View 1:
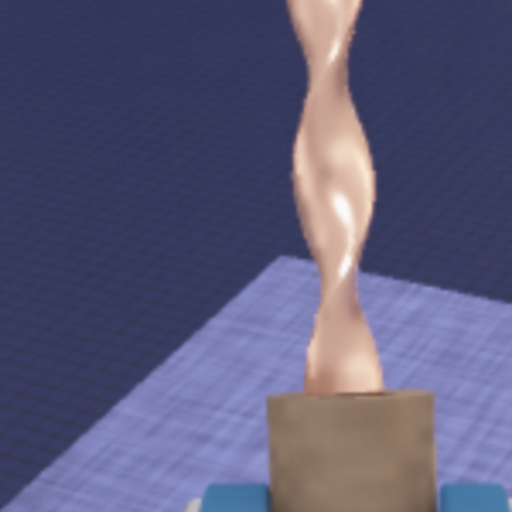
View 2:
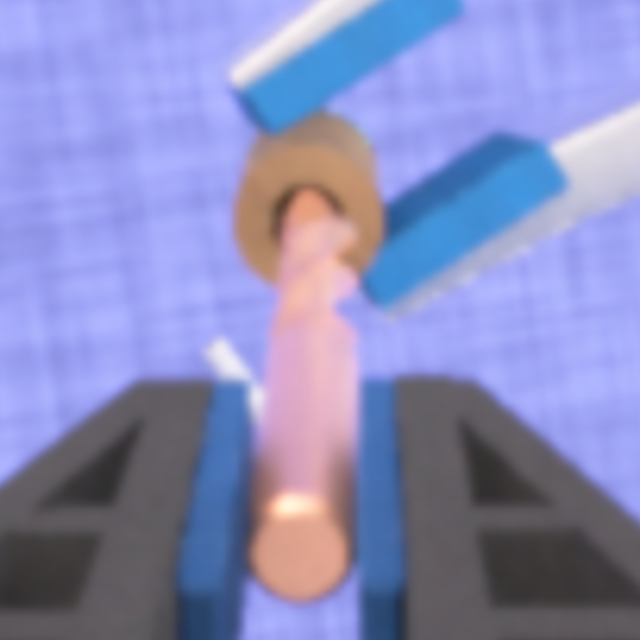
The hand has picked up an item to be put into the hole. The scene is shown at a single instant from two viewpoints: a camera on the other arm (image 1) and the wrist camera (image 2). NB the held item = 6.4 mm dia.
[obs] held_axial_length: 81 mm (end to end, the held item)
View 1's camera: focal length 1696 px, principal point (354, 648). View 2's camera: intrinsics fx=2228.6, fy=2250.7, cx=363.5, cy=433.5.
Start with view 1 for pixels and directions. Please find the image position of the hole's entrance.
(350, 394)
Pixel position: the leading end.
(344, 392)
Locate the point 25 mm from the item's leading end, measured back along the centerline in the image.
(327, 66)
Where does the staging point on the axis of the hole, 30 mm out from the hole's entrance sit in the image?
(341, 2)
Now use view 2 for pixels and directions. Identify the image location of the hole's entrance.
(307, 222)
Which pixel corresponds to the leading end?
(320, 221)
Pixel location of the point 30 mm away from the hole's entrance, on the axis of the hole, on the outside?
(299, 299)
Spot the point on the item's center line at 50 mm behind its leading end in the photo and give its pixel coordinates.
(310, 388)
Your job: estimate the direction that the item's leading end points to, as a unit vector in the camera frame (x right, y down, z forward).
[0.00, -0.32, 0.95]
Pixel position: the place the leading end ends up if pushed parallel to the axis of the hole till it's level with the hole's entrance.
(320, 220)
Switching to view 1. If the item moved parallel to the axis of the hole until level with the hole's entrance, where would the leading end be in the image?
(344, 395)
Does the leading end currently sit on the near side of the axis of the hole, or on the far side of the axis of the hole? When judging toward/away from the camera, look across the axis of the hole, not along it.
Near side
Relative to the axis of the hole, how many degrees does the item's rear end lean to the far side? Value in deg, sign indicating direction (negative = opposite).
1
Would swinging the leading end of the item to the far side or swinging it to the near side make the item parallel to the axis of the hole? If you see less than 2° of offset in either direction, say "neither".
neither
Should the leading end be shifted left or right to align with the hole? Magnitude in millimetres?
Right, 1 mm
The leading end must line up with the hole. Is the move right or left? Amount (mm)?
Right, 1 mm
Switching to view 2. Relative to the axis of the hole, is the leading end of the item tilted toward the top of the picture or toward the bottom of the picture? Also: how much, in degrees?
Up, 2°
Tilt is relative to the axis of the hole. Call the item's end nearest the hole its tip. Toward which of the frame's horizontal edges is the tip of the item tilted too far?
Toward the top edge
